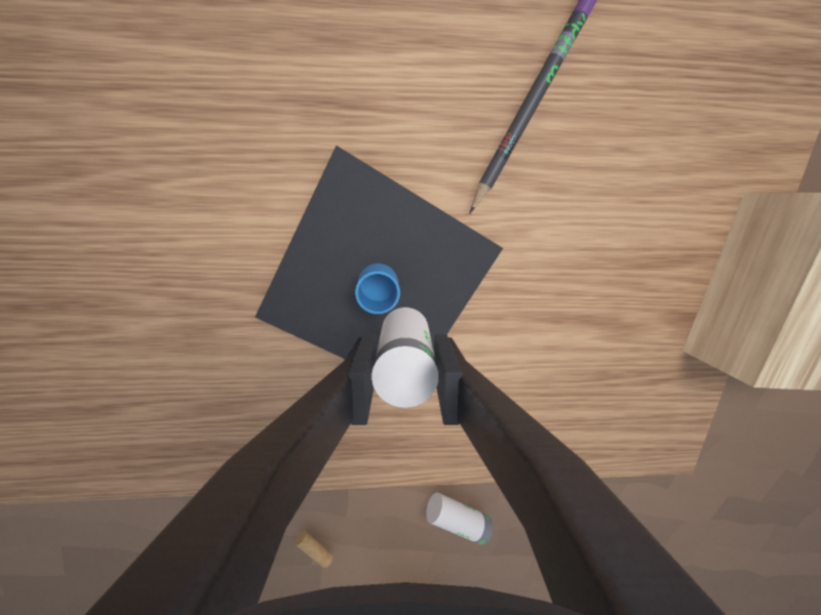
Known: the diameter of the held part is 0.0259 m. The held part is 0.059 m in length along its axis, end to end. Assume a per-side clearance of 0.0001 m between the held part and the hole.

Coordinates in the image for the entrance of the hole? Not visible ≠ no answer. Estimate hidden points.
(377, 293)
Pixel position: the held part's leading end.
(405, 329)
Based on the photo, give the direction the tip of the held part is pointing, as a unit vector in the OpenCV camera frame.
[0.00, -0.24, 0.97]
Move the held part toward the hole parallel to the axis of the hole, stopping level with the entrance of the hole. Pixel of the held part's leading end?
(401, 308)
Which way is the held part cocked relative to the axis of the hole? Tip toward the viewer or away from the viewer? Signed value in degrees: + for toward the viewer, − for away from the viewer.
-5
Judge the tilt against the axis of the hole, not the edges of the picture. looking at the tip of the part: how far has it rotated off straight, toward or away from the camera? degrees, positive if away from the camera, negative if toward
+5°
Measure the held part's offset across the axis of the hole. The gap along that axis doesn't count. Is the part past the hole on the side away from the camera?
Yes
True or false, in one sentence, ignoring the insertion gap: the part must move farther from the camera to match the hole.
False, it must not move farther from the camera.
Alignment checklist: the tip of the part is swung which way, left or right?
right
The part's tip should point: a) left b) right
a
